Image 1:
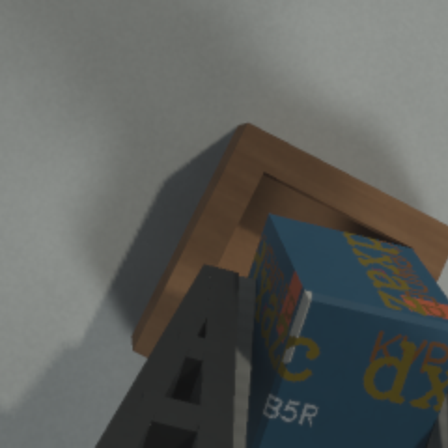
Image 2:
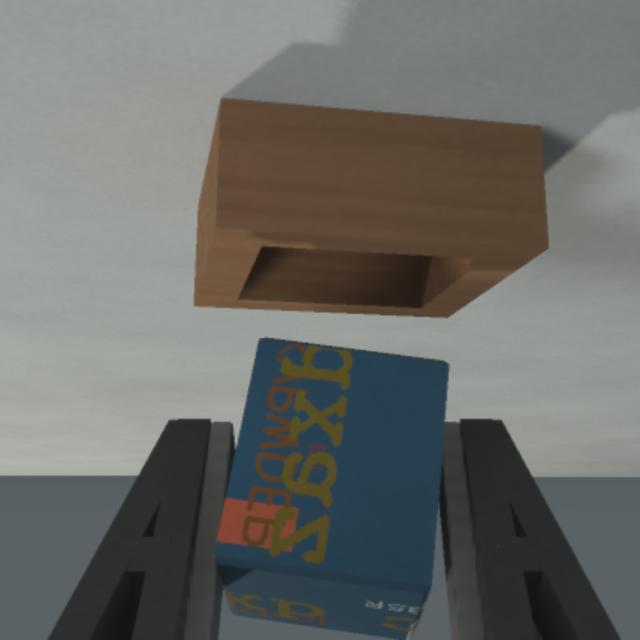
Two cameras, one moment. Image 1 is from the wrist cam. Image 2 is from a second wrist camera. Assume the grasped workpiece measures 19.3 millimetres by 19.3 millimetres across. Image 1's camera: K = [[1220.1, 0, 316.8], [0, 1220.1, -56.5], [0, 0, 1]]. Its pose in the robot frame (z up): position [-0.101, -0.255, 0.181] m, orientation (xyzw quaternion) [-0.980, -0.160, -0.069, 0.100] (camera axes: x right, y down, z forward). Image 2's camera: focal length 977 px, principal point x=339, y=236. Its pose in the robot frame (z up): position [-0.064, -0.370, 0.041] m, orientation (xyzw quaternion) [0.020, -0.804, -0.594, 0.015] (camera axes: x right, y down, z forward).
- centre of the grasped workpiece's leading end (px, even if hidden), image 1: x=316, y=300
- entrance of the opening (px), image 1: x=301, y=289
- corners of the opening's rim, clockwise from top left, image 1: x=264, y=171, x=413, y=248, x=339, y=410, x=184, y=332
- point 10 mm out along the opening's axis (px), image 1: x=313, y=297
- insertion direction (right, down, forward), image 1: [-0.17, 0.17, 0.97]
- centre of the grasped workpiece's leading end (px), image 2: x=351, y=387
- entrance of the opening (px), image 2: x=351, y=280
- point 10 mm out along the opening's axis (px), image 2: x=351, y=369
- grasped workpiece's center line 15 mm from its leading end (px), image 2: x=332, y=523
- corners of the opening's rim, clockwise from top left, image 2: x=261, y=245, x=485, y=258, x=421, y=308, x=237, y=299
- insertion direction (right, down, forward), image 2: [0.00, -0.96, 0.29]
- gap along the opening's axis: 12.0 mm
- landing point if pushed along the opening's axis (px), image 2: x=351, y=280
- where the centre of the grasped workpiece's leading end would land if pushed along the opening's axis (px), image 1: x=301, y=290

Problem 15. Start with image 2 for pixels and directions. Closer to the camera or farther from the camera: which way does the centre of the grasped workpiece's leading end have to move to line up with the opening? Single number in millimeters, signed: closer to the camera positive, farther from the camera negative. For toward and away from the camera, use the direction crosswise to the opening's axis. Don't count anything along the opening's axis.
-0.2

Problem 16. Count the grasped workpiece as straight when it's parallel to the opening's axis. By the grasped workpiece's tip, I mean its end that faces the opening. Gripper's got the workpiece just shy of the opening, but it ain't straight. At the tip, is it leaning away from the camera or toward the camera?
Away

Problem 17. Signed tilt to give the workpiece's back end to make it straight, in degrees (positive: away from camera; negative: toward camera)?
+17.7°

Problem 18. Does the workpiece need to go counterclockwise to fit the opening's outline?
No

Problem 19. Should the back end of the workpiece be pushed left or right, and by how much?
Right, 7.5°

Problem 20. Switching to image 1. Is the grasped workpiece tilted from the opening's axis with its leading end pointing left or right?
left

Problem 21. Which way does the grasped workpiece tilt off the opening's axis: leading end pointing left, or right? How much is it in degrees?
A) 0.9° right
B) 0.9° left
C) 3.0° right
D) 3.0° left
D
